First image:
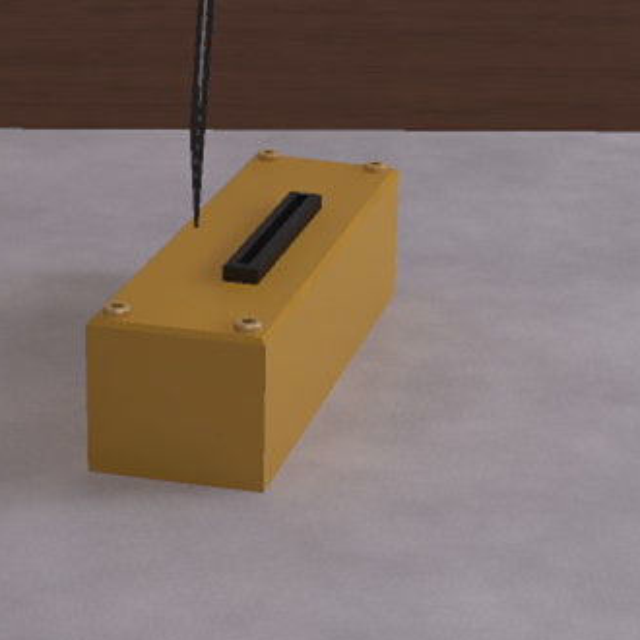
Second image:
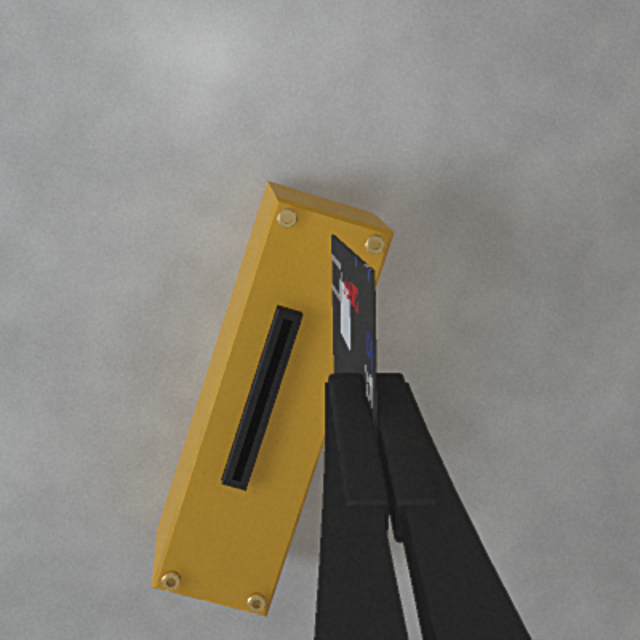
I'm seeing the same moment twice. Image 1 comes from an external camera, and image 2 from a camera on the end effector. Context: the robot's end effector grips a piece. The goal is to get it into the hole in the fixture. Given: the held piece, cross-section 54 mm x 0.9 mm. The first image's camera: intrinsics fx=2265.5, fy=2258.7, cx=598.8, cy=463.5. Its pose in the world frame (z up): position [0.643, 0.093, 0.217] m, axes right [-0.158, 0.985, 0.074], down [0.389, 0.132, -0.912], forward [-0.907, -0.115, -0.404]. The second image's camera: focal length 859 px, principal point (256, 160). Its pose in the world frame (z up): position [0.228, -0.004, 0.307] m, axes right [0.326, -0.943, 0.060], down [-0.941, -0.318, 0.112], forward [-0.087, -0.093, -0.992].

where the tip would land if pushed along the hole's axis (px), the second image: (323, 305)
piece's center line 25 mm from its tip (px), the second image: (342, 343)
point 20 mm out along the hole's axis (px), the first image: (275, 148)

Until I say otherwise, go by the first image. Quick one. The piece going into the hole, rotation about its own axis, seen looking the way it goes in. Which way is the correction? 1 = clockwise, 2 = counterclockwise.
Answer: 1

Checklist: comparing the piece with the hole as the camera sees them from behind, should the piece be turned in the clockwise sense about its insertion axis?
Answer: Yes

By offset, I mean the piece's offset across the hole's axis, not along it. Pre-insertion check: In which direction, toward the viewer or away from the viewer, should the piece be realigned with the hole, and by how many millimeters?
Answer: Away from the viewer, 32 mm

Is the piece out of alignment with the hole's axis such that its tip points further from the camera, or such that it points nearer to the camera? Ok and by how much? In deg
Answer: further, 7°

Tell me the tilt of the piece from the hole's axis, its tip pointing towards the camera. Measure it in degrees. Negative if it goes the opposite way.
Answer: -7
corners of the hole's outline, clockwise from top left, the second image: (283, 318), (292, 321), (240, 481), (231, 479)
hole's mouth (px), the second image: (262, 401)
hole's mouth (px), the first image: (274, 227)
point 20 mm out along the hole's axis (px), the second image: (266, 427)

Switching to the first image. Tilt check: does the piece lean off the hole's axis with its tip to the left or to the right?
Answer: left

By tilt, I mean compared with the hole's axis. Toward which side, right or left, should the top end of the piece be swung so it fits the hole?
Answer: left
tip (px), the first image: (193, 177)
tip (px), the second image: (334, 326)
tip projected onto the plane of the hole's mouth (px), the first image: (193, 269)

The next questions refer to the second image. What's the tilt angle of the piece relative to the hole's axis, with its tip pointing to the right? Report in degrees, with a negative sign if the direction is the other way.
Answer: 1

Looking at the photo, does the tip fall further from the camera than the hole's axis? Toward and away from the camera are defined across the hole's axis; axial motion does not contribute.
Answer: no

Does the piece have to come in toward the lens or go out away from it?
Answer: out
